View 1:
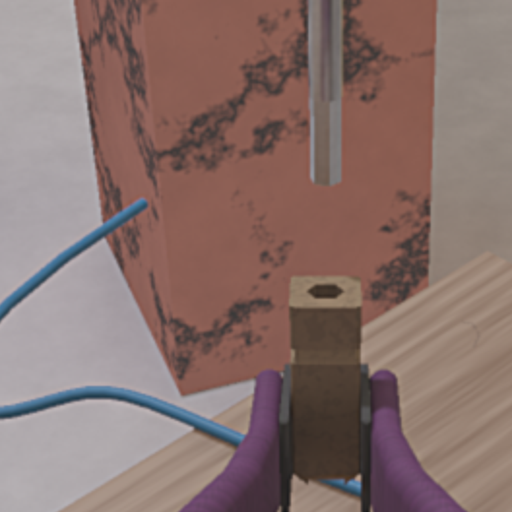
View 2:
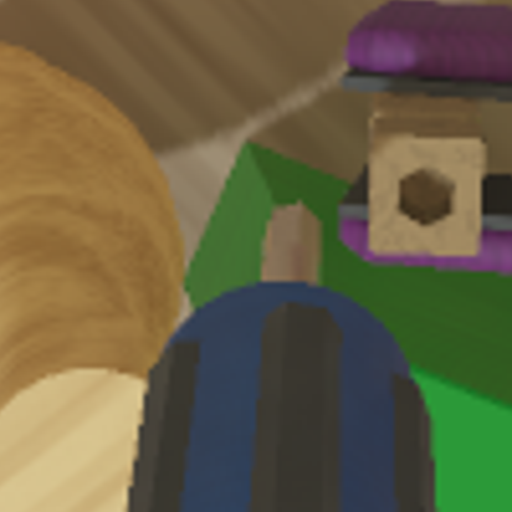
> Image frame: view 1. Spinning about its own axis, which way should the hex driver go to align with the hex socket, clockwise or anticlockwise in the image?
It should go anticlockwise.
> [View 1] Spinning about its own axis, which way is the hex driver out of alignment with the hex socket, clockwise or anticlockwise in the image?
It's out clockwise.
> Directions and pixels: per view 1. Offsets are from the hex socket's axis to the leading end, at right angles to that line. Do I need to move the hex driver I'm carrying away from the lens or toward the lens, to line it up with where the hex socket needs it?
I need to move it toward the lens.
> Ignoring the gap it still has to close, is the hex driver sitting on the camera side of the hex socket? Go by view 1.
No
